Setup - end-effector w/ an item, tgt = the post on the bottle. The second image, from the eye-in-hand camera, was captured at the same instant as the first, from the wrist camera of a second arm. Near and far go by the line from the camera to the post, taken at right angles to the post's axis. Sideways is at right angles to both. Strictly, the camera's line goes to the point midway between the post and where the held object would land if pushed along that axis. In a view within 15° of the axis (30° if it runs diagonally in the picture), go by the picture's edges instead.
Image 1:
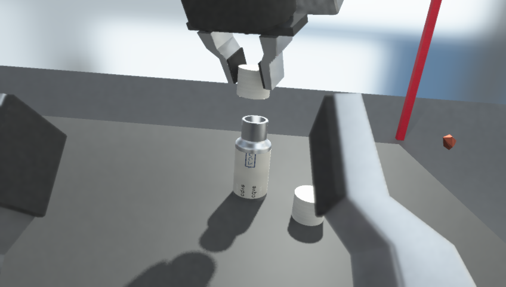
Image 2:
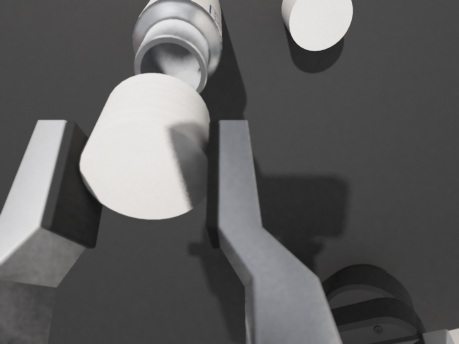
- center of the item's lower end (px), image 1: (252, 95)
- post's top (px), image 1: (255, 119)
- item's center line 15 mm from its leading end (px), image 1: (254, 76)
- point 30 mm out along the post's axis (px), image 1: (257, 83)
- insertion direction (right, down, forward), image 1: [-0.07, 0.93, 0.37]
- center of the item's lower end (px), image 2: (158, 121)
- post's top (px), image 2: (170, 73)
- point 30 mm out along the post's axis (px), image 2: (156, 125)
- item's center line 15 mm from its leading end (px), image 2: (152, 156)
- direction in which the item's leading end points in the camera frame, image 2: [-0.07, -0.65, 0.76]
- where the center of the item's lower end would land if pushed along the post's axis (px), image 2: (168, 86)
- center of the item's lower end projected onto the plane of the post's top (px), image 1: (251, 119)
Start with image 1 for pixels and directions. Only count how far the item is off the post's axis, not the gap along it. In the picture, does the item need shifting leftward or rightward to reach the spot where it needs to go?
It needs shifting rightward.
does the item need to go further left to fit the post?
no
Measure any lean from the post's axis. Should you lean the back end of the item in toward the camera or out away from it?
away
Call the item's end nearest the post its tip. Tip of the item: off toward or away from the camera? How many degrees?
Away, 2°
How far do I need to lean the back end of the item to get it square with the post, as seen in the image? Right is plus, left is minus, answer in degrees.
-2°
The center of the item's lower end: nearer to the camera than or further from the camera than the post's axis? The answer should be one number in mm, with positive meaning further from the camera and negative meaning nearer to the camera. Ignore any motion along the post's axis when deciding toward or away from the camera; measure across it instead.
-3
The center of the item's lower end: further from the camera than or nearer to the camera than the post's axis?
nearer
